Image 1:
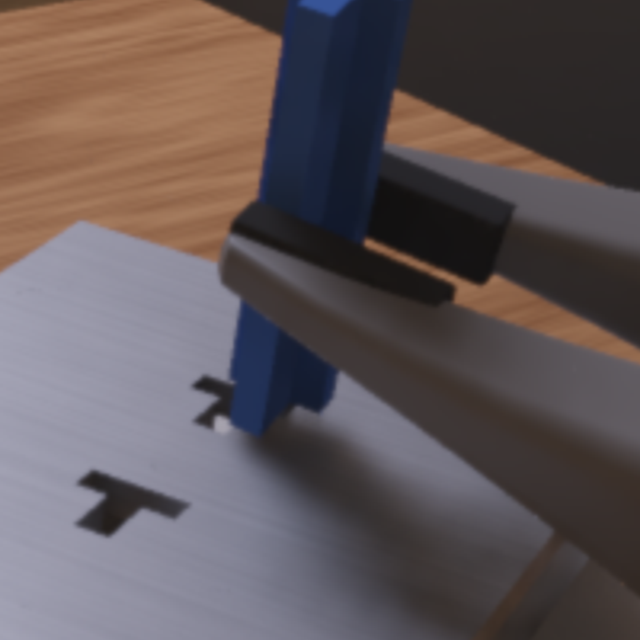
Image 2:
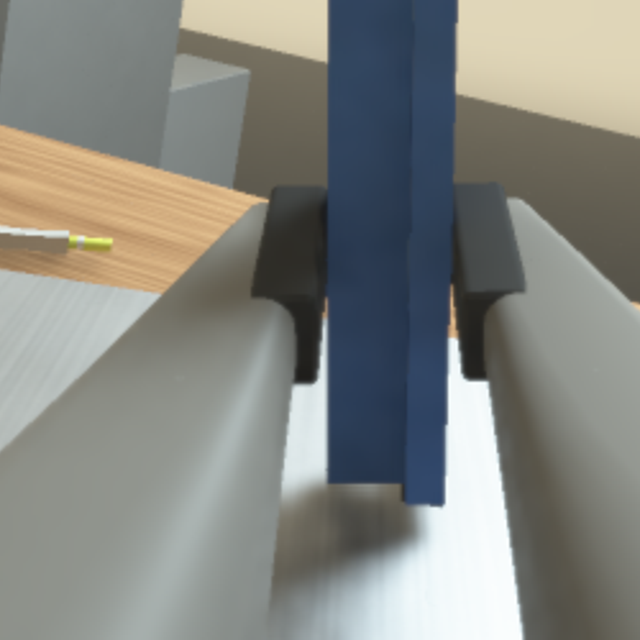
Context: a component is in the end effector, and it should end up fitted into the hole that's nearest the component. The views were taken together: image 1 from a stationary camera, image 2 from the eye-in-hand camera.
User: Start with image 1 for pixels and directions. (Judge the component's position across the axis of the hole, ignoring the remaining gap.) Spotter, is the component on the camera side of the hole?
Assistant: Yes

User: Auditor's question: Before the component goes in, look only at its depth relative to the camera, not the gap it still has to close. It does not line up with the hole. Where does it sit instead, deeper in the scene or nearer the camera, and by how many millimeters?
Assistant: Nearer the camera, 1.8 mm
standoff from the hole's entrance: 2.2 mm
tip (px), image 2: (384, 472)

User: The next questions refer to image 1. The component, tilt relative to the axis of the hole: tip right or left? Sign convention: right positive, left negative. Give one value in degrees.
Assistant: 0
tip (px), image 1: (266, 405)
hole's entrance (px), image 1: (229, 408)
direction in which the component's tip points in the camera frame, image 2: [-0.02, 0.98, 0.21]
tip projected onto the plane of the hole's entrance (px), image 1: (263, 421)
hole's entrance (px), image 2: (383, 469)
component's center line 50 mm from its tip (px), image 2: (391, 28)

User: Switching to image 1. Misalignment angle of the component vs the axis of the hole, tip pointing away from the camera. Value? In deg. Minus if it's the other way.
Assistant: 9

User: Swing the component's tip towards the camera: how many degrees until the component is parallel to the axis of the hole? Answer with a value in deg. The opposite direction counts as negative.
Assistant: 9
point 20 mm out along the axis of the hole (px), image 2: (413, 304)
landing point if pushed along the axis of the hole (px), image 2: (381, 490)
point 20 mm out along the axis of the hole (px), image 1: (254, 261)
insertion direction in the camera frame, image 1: [-0.10, 0.83, 0.54]
